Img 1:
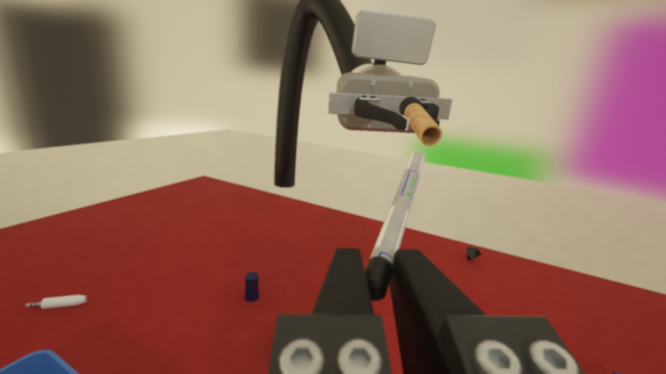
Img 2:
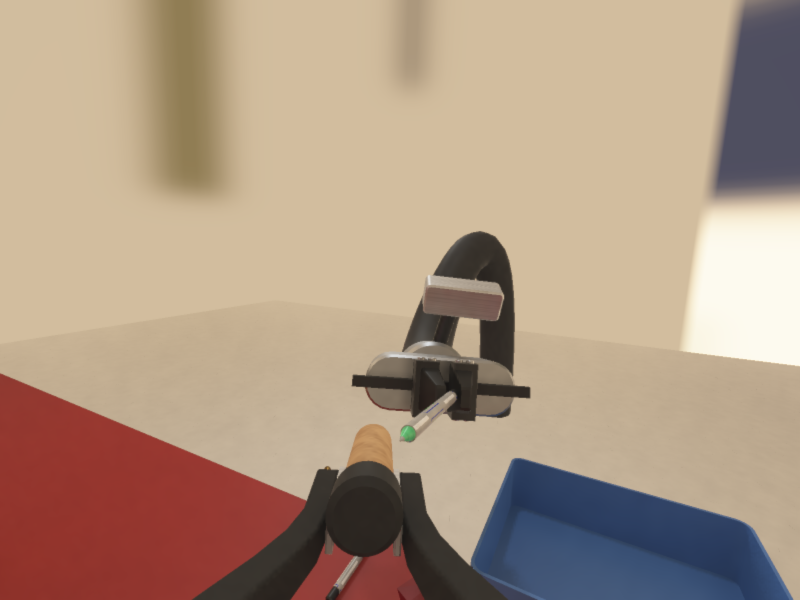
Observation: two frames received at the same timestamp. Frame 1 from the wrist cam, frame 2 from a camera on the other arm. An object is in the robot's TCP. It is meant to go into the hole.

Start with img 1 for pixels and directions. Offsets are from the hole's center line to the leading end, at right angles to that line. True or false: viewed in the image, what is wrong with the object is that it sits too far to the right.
False

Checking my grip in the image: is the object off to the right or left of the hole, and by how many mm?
Left, 10.3 mm

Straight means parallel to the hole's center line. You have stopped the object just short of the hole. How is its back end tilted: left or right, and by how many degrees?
Left, 22°

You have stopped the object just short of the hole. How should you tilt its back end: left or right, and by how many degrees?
Right, 22°

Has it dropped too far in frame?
Yes

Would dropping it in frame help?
No

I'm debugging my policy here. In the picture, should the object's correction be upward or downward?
Upward

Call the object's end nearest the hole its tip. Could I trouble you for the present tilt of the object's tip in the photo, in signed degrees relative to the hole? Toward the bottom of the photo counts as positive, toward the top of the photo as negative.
+4°

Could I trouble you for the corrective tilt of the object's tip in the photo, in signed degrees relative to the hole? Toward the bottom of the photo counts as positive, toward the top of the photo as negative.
-4°
